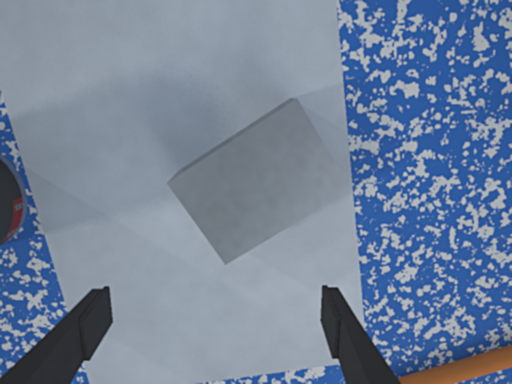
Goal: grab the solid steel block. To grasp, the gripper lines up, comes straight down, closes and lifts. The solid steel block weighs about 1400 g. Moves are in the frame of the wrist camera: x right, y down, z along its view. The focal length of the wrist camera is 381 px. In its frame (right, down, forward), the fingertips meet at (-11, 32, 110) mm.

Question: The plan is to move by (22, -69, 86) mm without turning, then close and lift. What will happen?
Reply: The fingers miss it, and close on air.

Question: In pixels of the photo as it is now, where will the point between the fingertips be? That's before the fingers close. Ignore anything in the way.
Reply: (276, 119)

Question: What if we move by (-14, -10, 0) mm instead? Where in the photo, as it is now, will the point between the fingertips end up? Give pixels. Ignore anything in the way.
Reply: (168, 268)

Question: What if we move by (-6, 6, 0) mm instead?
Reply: (196, 323)

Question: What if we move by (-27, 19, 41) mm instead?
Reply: (159, 320)
